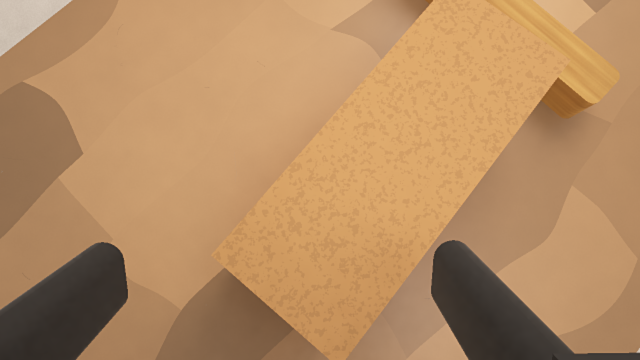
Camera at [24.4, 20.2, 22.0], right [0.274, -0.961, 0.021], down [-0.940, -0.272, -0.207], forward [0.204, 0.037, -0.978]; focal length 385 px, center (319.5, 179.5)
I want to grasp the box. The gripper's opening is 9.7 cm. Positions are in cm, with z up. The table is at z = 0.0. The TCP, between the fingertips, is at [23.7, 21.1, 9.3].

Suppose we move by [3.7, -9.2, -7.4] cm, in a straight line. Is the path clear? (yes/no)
no

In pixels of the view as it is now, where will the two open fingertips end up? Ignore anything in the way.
[389, 249] and [574, 248]

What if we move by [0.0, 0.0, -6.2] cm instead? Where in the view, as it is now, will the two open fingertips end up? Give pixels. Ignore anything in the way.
[189, 270] and [391, 268]

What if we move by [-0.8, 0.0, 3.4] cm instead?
[46, 313] and [468, 309]

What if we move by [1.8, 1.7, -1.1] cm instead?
[117, 210] and [387, 209]

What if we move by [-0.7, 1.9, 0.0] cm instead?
[61, 278] and [367, 276]
